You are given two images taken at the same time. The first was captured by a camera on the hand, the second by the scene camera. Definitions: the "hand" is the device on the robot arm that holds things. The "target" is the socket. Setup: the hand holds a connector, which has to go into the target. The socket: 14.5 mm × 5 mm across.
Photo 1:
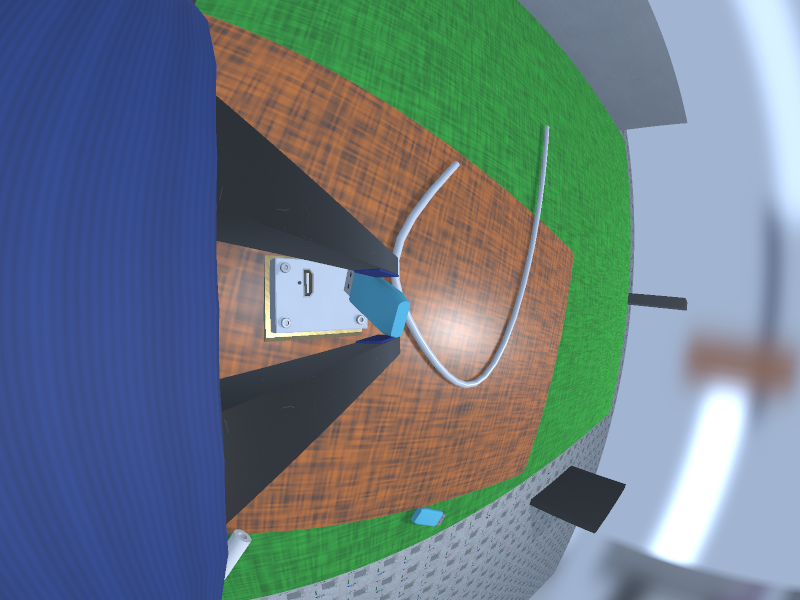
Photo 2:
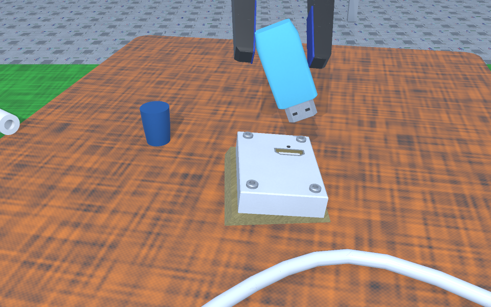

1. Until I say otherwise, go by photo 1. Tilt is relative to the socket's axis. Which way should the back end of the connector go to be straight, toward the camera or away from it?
Away from the camera, by 6°.
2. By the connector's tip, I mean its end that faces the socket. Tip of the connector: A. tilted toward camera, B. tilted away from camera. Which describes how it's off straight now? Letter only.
B
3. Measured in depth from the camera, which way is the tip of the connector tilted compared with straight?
Away from the camera
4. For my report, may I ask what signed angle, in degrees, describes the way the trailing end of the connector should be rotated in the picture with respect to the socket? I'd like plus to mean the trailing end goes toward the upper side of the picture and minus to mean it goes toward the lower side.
+26°
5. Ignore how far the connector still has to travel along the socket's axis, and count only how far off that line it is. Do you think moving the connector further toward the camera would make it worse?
No
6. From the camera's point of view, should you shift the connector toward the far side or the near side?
The near side
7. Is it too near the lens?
No
